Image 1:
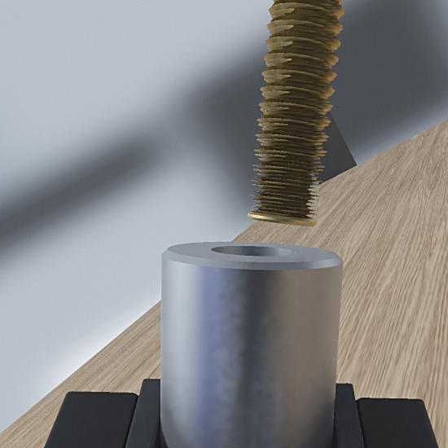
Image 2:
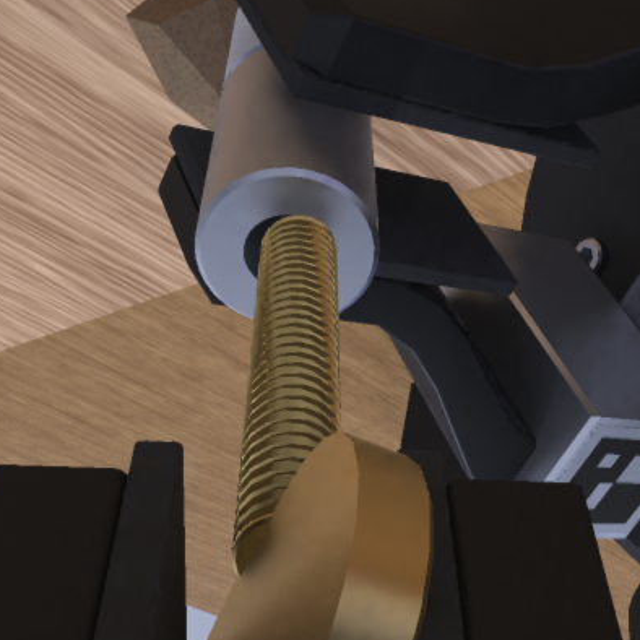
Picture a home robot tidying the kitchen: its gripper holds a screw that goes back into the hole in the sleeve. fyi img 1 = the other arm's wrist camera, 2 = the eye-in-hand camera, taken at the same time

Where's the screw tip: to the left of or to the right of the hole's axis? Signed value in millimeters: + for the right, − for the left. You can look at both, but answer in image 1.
1.9
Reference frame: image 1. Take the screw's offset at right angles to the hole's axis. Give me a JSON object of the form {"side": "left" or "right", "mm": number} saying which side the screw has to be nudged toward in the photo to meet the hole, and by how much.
{"side": "left", "mm": 1.9}
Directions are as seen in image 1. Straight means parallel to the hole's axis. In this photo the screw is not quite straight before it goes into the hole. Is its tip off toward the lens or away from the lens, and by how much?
Toward the lens, 2°
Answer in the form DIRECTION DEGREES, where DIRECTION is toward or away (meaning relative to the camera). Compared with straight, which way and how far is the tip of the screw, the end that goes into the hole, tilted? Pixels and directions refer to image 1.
toward 2
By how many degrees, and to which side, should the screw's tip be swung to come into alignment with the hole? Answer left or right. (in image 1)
4 degrees, right
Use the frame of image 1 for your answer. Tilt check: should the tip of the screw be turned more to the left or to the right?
right
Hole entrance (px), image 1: (253, 250)
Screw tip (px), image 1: (281, 222)
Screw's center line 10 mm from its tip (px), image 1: (299, 71)
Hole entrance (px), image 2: (287, 253)
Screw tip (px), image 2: (299, 247)
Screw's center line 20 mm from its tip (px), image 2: (292, 425)
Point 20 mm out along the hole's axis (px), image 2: (276, 449)
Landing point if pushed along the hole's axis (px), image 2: (299, 231)
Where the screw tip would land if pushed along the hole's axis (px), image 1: (280, 251)
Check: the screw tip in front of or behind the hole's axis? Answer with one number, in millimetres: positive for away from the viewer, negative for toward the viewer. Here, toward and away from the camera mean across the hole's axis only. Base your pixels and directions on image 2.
-1.7
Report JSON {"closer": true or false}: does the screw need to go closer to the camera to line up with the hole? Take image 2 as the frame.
{"closer": false}
